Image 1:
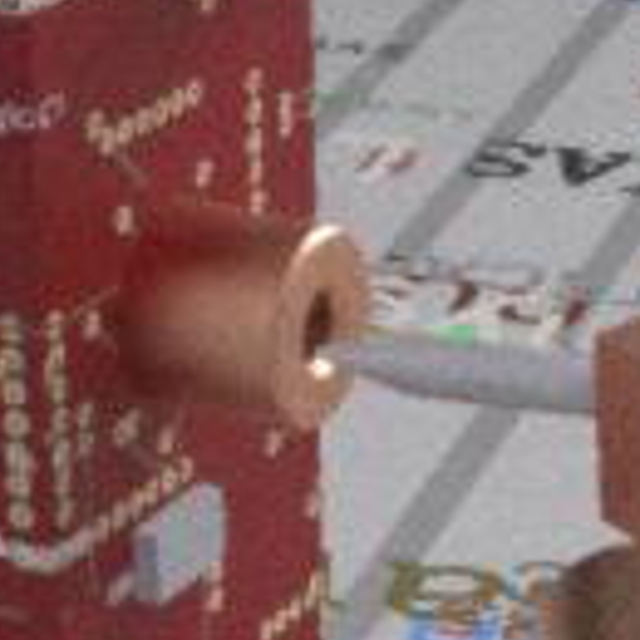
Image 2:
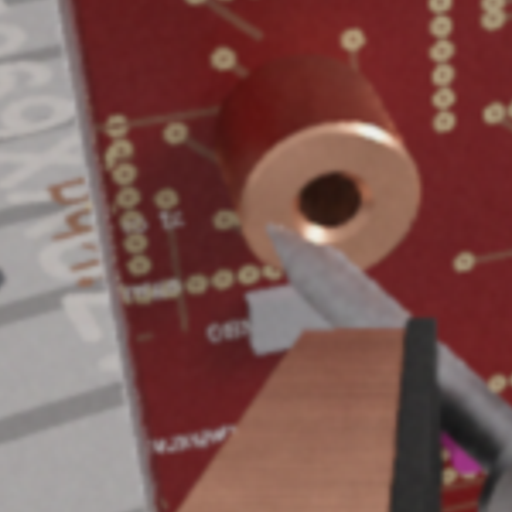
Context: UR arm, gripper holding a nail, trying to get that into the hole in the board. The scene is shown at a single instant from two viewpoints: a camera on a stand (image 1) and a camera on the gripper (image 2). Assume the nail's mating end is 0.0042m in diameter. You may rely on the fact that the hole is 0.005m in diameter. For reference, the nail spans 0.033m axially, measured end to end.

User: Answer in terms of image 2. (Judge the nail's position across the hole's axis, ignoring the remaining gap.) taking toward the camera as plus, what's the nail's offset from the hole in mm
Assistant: +1.9 mm
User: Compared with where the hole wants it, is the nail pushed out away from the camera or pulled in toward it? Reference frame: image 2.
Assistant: Pulled in
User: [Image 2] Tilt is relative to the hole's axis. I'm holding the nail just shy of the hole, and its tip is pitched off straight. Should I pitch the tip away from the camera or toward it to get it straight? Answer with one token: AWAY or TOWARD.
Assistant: AWAY
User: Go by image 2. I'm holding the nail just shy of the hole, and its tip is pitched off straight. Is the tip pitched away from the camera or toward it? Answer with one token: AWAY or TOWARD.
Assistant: TOWARD
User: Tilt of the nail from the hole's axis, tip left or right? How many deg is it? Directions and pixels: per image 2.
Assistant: left, 18°
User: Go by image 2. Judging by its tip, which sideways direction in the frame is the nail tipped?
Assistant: Left
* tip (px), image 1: (315, 352)
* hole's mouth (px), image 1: (325, 329)
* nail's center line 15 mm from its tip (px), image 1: (542, 380)
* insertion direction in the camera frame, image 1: [-0.93, -0.20, 0.31]
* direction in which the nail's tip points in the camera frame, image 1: [-0.99, -0.12, -0.03]
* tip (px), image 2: (269, 227)
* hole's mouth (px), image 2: (332, 207)
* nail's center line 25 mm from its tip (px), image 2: (473, 416)
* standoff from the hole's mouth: 2.1 mm
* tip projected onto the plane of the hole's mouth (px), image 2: (263, 212)
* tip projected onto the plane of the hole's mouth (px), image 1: (287, 347)
